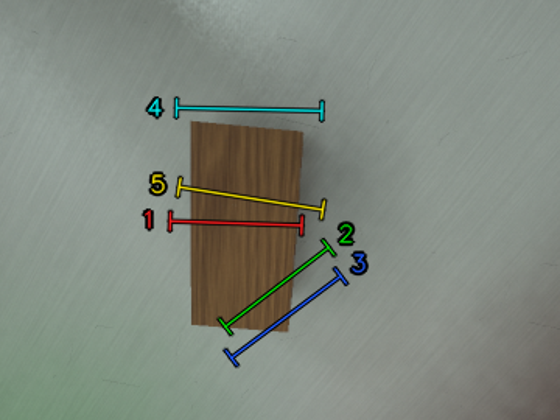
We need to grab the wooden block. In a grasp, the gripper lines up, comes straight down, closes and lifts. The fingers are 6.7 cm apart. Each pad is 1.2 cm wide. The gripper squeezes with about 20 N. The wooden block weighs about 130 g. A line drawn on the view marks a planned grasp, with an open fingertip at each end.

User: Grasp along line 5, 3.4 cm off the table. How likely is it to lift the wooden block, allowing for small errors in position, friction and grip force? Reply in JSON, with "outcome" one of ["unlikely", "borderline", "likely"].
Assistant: {"outcome": "likely"}
